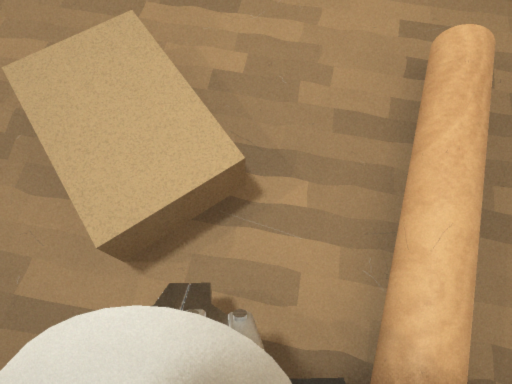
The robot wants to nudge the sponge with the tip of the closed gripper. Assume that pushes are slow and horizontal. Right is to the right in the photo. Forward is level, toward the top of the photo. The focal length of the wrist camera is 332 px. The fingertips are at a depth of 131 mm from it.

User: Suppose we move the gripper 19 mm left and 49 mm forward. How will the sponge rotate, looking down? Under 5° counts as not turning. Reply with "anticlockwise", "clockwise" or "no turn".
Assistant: no turn
